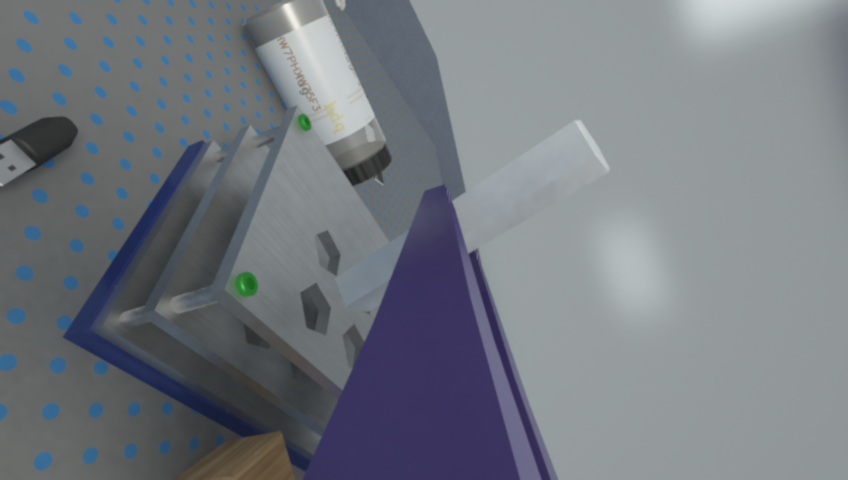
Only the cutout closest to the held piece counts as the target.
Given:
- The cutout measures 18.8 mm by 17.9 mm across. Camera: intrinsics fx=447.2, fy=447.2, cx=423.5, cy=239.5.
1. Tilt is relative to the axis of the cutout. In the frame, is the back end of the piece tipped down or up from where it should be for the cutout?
up

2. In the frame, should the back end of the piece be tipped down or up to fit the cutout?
down

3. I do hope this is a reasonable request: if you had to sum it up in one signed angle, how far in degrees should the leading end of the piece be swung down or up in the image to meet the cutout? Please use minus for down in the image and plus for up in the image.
+13°

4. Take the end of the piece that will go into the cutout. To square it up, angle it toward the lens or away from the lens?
Toward the lens

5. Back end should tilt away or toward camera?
away

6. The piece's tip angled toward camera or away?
away

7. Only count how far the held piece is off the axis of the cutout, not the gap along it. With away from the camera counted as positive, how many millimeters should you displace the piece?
-1 mm

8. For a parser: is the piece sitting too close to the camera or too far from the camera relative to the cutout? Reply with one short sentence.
It is too far from the camera.

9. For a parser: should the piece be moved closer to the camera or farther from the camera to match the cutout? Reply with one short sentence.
It should be moved closer to the camera.

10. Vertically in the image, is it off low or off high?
High

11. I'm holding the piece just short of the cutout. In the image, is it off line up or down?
up

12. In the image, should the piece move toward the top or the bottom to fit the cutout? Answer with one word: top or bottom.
bottom
